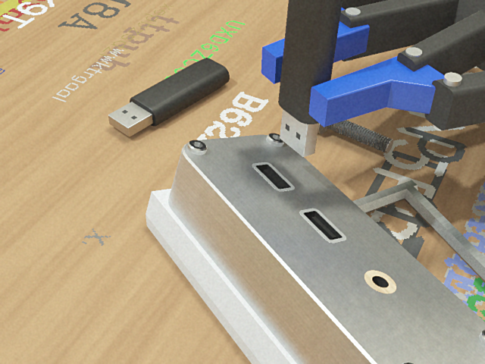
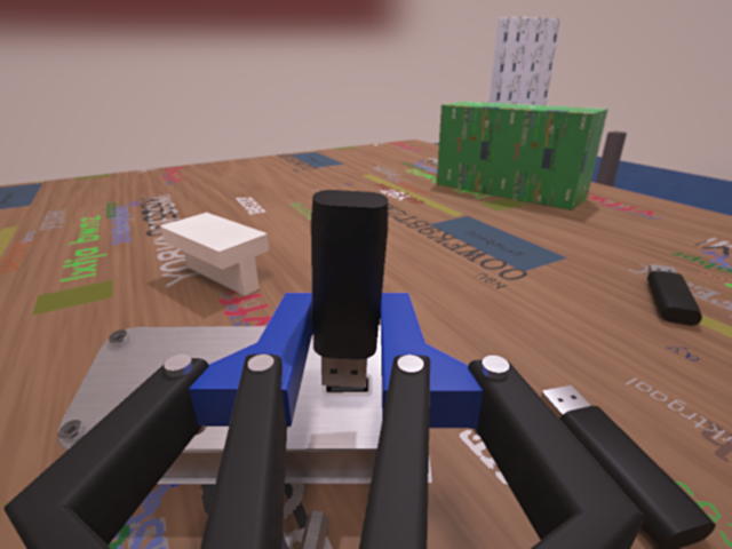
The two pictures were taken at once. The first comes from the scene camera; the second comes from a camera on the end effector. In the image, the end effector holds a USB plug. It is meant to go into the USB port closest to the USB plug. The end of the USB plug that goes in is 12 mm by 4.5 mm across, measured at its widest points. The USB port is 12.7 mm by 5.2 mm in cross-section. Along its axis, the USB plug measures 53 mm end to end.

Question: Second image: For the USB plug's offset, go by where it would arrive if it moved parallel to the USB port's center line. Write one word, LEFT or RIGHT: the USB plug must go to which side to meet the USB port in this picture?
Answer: RIGHT

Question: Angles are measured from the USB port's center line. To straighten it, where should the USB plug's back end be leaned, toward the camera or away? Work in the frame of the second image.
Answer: It should be leaned toward the camera.

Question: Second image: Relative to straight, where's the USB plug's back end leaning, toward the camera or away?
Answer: It's leaning away from the camera.

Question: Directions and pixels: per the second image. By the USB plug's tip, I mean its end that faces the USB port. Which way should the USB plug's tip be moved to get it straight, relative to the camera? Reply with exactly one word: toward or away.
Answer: away

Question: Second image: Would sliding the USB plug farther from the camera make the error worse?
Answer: No

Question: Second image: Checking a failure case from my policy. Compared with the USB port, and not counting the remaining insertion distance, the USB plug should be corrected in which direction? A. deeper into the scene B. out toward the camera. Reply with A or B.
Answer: A

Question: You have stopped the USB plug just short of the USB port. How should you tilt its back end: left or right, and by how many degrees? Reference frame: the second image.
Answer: Left, 5.4°

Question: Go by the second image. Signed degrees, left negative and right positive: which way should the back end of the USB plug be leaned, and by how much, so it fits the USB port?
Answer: -5.4°
